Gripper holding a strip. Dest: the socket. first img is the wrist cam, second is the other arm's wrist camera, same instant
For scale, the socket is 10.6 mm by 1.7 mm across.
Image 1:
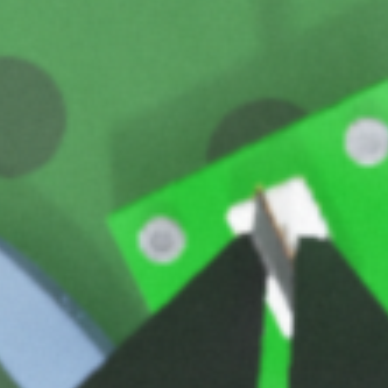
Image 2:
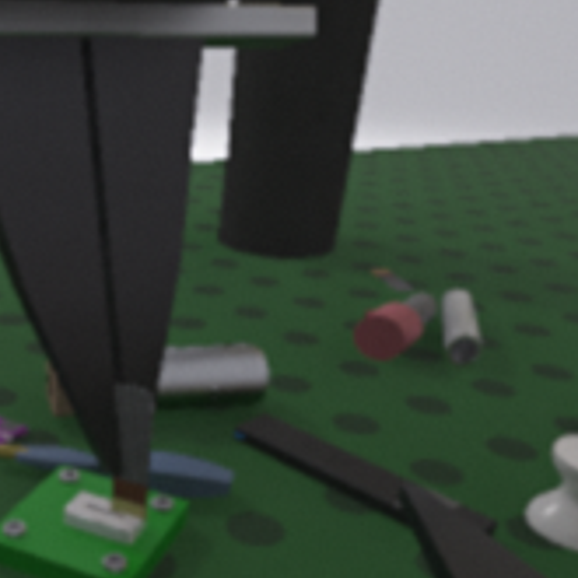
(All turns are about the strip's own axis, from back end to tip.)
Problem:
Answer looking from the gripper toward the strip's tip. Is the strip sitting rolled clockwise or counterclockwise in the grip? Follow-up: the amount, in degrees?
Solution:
Counterclockwise, 29°

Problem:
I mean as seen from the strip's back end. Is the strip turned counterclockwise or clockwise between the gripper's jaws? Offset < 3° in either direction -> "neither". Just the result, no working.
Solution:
Counterclockwise

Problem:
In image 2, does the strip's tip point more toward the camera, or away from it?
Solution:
Away

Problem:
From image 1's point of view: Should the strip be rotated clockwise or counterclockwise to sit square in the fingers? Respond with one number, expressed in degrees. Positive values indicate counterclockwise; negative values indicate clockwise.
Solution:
-29
